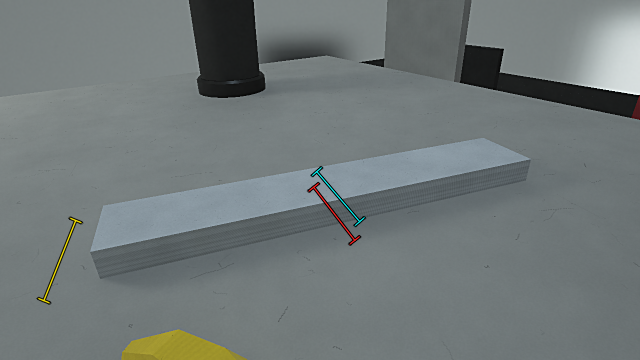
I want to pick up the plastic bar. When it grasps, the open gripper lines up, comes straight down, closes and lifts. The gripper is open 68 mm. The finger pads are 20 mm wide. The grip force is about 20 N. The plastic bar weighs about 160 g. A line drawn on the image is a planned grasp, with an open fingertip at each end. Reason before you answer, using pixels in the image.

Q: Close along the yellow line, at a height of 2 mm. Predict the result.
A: Open fingertips: (75, 220) and (43, 300)
Way in: clear.
Between the pads: nothing. They close 9 mm to the side of it.
Answer: The fingers miss it, and close on air.
